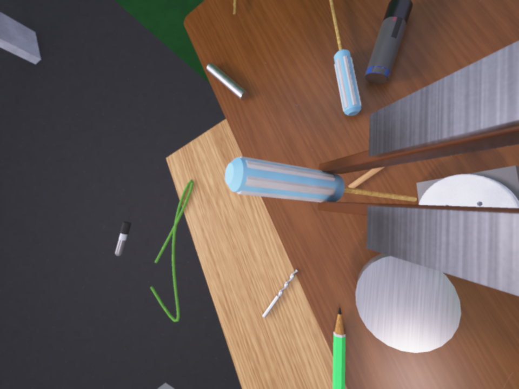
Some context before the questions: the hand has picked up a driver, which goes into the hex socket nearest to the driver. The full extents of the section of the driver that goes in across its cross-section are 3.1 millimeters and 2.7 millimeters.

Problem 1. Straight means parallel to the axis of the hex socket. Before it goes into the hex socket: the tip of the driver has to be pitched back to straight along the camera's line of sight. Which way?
Away from the lens
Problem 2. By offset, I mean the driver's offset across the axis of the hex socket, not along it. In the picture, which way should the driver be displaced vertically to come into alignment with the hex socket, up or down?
Down
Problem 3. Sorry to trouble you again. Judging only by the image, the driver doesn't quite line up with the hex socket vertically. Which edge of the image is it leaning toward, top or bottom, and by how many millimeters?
Top, 4.6 mm
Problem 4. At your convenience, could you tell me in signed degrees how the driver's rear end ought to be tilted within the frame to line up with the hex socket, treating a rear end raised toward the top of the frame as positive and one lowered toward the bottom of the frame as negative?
-3.1°
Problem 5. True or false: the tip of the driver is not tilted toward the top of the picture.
True
